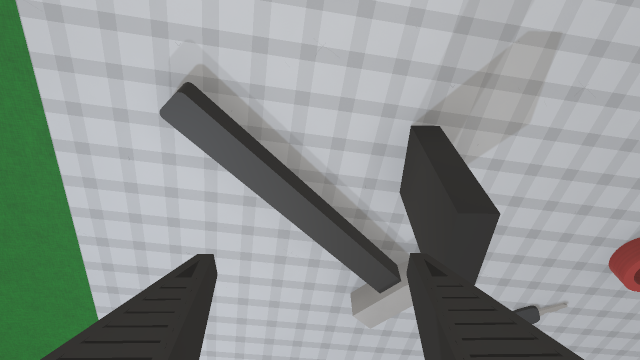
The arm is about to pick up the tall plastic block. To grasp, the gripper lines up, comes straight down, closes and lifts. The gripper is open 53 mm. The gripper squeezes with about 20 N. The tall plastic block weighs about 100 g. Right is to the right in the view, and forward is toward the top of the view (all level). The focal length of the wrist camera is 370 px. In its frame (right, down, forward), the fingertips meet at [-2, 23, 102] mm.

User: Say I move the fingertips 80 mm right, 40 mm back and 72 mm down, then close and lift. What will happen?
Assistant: It's held firmly, and lifts cleanly.
